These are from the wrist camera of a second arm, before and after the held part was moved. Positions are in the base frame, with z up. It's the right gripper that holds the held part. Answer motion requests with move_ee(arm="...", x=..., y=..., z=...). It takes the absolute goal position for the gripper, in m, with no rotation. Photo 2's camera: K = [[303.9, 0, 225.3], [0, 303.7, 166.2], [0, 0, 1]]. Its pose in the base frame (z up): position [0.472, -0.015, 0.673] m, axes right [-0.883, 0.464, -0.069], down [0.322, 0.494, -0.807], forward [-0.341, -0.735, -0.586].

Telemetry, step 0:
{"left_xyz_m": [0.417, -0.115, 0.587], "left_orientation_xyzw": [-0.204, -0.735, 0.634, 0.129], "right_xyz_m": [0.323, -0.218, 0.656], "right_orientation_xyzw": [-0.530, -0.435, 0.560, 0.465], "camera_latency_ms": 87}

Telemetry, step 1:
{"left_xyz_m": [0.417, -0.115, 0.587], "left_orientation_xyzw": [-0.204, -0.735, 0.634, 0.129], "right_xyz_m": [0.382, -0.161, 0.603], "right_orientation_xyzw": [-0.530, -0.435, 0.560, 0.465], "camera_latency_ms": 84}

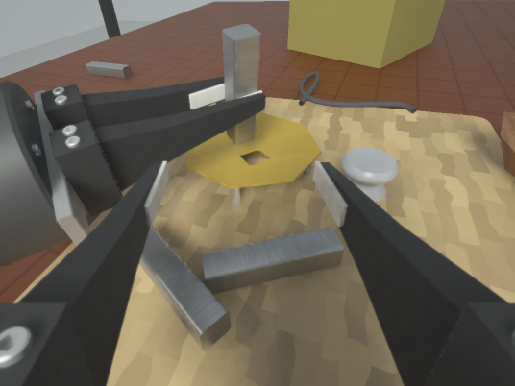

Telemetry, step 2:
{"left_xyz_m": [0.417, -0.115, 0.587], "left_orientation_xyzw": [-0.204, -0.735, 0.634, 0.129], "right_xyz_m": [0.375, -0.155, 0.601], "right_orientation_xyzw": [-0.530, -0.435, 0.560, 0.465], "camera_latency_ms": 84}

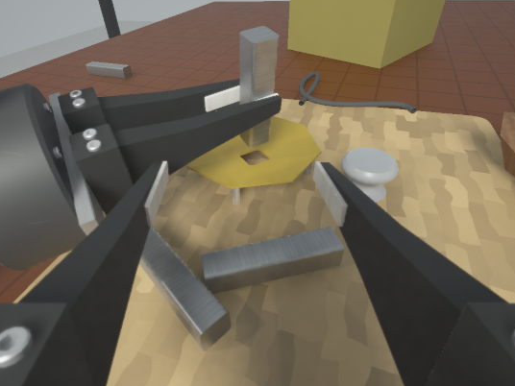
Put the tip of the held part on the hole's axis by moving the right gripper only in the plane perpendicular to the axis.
move_ee(arm="right", x=0.376, y=-0.154, z=0.601)
